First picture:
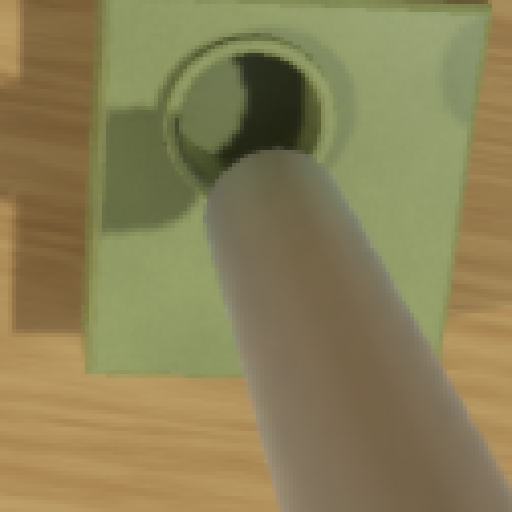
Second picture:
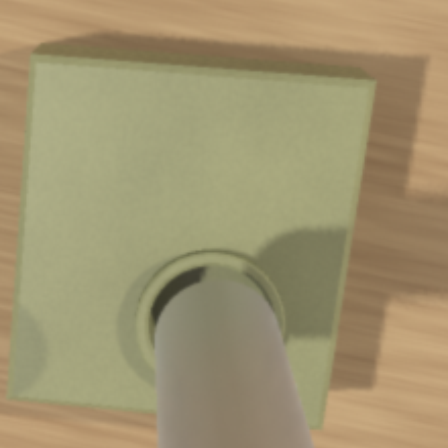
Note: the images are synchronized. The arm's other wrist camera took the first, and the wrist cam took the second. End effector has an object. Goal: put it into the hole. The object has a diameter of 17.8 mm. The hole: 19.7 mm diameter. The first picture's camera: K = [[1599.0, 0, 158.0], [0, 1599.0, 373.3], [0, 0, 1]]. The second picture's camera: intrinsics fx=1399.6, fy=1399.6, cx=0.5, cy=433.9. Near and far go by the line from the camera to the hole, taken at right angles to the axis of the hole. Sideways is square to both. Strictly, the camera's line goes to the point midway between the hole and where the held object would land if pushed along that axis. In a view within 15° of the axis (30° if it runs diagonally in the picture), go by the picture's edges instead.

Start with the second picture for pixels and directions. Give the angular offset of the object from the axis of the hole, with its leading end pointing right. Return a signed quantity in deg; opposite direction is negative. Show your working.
Leading end at (216, 339)
30 mm back along its center line: (228, 415)
If it were straight, that would be at (224, 407)
The difference has a component of 3.2 px right
At about 8.17 px/mm, that's 3.2 / 8.17 = 0.4 mm
Its tail end leans asin(0.4 / 30) = 1° that way, so its leading end points left
Final answer: -1

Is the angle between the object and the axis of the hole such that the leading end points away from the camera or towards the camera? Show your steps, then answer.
If it were straight, the object would be seen about 16° from end-on
It's seen about 18° from end-on
Its tail end leans 18 - 16 = 2° away from the camera, so its leading end points towards the camera
Final answer: towards

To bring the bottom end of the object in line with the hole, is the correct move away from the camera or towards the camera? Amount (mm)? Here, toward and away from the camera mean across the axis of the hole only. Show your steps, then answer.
The second picture: leading end at (216, 339), hole at (209, 326)
The first picture: leading end at (274, 218), hole at (251, 125)
Let g be the gap along the axis, d the offset away from the second picture's camera, and s the offset to the right in the second picture
s ≈ 0.8 mm
In the second picture it looks 1.9 mm out along the axis: 0.27 g + 0.96 d - 0.01 s = 1.9
In the first picture it looks 11.7 mm out along the axis: 0.3 g - 0.91 d - 0.27 s = 11.7
Solving: g = 24.7 mm, d = -5.0 mm
Final answer: away, 5.0 mm

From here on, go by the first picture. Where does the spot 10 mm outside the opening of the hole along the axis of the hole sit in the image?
(261, 146)

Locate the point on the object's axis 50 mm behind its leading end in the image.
(339, 374)

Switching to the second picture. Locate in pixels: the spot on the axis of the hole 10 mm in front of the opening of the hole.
(211, 343)

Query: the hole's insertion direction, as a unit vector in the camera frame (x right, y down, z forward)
[0.11, -0.34, 0.93]

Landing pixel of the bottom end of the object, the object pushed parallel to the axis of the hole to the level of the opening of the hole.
(211, 296)

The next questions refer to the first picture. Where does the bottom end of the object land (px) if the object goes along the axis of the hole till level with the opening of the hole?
(250, 160)
